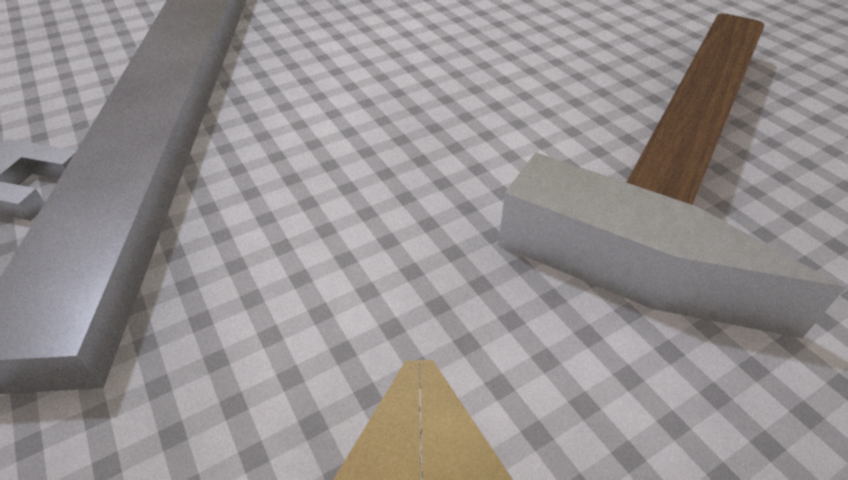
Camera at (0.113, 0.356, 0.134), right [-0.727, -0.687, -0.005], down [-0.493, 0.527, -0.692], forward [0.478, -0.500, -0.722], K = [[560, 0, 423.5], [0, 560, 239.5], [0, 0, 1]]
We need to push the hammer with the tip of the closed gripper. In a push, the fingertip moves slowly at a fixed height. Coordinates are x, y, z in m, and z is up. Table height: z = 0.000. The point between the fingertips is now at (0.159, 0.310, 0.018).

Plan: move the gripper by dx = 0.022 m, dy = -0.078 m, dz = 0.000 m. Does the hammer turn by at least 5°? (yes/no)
yes

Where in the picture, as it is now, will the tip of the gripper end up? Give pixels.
(538, 179)

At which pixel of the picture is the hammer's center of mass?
(634, 223)
